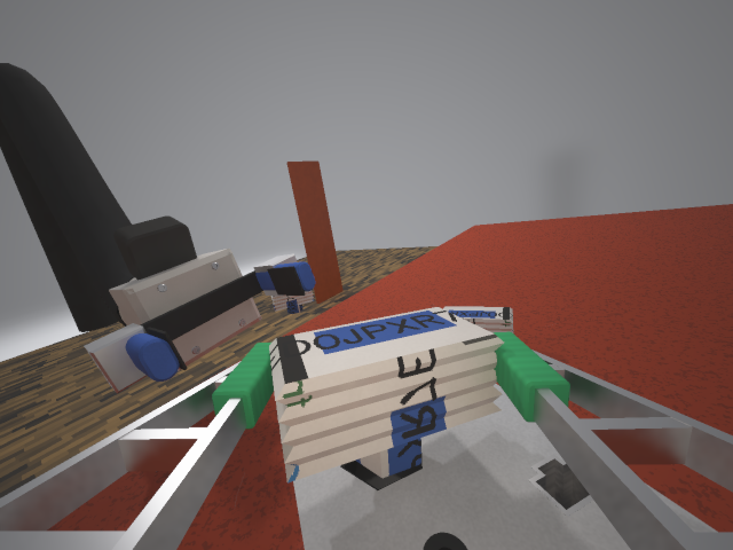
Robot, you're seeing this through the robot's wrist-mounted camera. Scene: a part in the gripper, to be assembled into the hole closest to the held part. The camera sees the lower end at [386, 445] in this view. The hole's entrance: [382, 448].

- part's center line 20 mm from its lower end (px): [382, 378]
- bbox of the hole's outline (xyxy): [344, 419, 418, 484]
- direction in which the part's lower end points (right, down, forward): [0.07, 0.97, 0.21]
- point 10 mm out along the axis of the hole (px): [377, 419]
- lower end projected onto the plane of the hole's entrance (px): [389, 462]

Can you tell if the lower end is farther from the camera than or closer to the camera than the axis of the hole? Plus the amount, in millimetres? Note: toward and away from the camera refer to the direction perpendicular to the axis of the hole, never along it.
5.3 mm closer
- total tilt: 6°
